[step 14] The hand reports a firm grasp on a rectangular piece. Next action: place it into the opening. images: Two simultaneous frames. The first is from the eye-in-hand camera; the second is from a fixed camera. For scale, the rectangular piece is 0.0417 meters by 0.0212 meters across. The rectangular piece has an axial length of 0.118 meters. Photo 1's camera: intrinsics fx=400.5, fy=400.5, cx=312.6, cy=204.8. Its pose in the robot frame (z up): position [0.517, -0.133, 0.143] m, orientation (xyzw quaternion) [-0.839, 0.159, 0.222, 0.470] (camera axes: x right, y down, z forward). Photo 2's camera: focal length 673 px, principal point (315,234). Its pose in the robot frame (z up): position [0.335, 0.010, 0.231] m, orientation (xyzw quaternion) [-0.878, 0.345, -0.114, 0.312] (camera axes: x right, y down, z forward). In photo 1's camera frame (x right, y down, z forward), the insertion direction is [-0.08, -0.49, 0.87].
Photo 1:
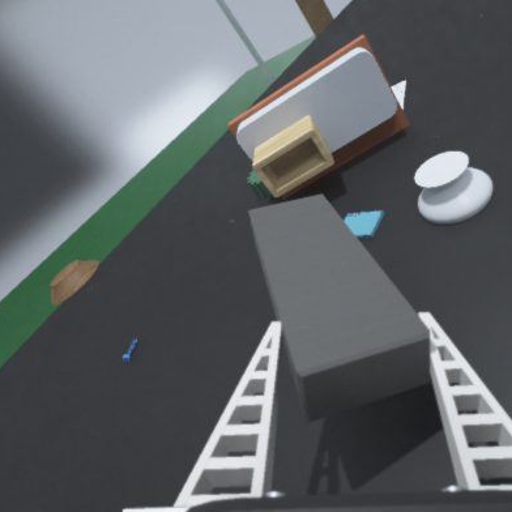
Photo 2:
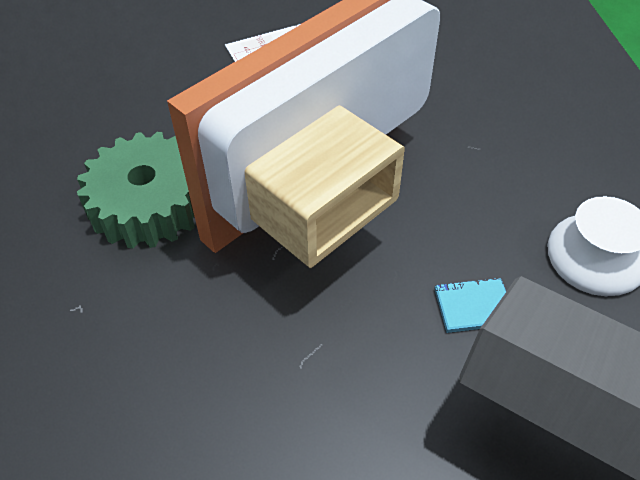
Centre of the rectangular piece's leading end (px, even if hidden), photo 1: (288,218)
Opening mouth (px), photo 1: (293,165)
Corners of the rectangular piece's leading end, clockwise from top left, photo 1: (250,210), (319,195), (323,225), (256,240)
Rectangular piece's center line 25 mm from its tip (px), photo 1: (298,238)
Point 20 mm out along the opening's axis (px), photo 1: (294,177)
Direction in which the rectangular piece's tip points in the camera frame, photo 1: [-0.26, -0.38, 0.89]
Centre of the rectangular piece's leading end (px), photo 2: (488,324)
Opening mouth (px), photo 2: (356,207)
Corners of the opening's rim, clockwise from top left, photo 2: (316,219), (396,158), (392,197), (316,256)
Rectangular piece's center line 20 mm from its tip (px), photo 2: (547,354)
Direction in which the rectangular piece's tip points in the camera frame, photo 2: [-0.83, -0.42, 0.36]
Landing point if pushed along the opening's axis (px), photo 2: (344,216)
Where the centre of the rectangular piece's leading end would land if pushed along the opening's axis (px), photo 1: (285,169)
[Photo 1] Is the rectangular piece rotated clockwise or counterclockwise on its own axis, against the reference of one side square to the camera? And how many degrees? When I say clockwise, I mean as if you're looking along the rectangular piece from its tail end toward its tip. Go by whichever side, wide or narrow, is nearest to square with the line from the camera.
15 degrees clockwise
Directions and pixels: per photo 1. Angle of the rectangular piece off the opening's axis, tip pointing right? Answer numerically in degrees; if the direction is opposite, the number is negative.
-11
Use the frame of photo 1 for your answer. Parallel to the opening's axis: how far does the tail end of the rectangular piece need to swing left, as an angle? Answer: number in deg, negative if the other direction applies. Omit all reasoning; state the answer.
11
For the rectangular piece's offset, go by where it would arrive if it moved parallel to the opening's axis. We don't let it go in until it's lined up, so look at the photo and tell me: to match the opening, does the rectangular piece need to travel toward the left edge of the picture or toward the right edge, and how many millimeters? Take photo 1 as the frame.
Toward the right edge, 5.6 mm
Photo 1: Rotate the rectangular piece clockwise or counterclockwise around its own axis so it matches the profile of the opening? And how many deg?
26 degrees counterclockwise
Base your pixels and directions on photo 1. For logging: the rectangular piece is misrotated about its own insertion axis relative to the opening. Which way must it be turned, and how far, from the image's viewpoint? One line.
counterclockwise 26 degrees
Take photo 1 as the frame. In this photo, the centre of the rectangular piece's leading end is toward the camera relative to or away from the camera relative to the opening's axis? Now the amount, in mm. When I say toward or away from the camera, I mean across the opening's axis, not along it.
3.1 mm away
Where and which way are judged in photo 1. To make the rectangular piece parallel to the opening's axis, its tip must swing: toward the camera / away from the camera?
Toward
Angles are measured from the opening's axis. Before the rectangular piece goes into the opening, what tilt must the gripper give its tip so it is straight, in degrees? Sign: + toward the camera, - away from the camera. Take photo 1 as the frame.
+6°
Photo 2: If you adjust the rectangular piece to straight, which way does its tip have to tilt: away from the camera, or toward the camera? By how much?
Away from the camera, 7 degrees
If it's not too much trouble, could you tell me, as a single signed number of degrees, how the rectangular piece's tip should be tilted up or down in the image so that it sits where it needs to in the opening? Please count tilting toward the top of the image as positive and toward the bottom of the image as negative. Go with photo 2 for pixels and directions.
+10°
